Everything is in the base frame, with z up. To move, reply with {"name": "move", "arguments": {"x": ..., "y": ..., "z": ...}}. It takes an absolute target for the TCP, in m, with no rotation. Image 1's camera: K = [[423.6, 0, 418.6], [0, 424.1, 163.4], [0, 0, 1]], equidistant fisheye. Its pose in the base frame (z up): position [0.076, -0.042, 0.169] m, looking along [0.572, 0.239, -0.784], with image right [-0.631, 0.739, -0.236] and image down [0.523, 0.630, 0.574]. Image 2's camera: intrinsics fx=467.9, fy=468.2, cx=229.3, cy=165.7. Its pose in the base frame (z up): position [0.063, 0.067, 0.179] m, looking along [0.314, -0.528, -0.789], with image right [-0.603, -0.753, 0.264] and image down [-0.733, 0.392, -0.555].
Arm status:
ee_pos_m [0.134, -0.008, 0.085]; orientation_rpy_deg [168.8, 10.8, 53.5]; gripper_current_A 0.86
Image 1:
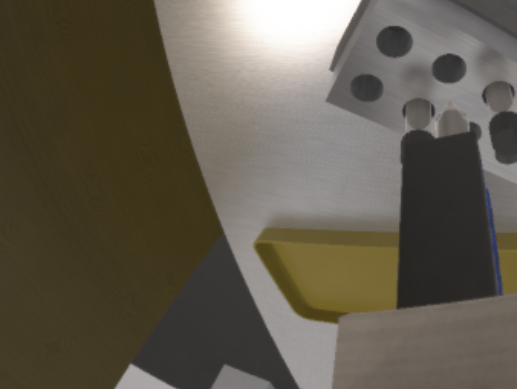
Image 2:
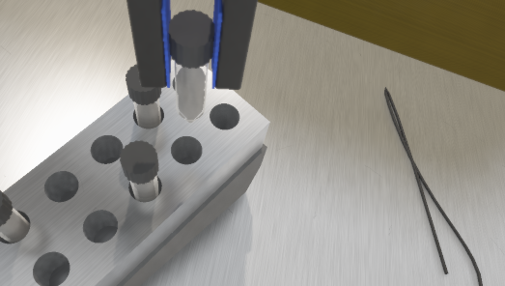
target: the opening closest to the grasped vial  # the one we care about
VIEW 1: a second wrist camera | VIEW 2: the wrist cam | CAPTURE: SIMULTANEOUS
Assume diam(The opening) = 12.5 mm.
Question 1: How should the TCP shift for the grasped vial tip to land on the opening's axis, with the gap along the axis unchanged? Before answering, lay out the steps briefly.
Now at [0.134, -0.008, 0.085]
Move by [0.000, 0.001, 0.000]
x: 0.134 + 0.000 = 0.134
y: -0.008 + 0.001 = -0.007
z: 0.085 + 0.000 = 0.085
Final answer: {"name": "move", "arguments": {"x": 0.134, "y": -0.007, "z": 0.085}}

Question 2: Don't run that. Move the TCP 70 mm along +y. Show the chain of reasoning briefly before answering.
Now at [0.134, -0.008, 0.085]
Move by [0.000, 0.070, 0.000]
x: 0.134 + 0.000 = 0.134
y: -0.008 + 0.070 = 0.062
z: 0.085 + 0.000 = 0.085
Final answer: {"name": "move", "arguments": {"x": 0.134, "y": 0.062, "z": 0.085}}
